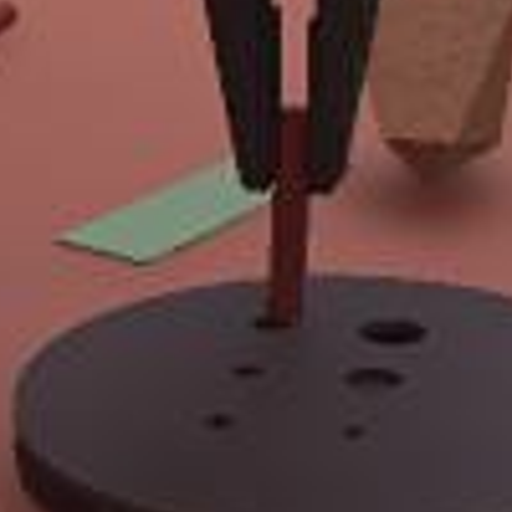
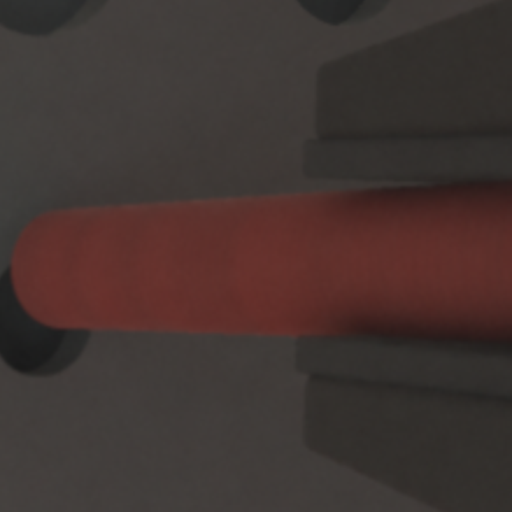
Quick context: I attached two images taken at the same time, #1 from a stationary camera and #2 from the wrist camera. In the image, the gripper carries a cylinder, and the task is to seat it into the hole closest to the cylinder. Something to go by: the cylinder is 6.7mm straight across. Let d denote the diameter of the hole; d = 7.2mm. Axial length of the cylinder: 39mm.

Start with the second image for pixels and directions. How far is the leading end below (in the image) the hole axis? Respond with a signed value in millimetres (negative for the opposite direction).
-2.7
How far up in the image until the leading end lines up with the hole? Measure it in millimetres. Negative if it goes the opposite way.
-2.7
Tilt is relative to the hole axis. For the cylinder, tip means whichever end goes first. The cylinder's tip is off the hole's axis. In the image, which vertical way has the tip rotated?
Down
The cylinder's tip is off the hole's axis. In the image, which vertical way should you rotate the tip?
Up
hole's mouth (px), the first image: x=270, y=323
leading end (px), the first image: x=285, y=318
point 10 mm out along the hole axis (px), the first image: x=270, y=271
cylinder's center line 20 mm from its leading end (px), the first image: x=290, y=213
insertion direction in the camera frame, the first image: [0.04, 0.88, 0.48]
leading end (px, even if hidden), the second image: x=56, y=268
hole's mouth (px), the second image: x=41, y=315
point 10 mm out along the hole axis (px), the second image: x=147, y=325
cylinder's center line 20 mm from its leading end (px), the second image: x=299, y=264
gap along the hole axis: 1.3 mm
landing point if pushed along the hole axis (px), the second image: x=43, y=268
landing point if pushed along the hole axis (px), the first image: x=285, y=324
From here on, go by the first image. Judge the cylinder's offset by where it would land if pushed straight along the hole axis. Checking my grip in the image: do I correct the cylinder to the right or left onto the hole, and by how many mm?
Left, 2.6 mm
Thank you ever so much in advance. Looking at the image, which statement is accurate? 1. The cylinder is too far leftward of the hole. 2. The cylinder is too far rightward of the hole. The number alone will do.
2
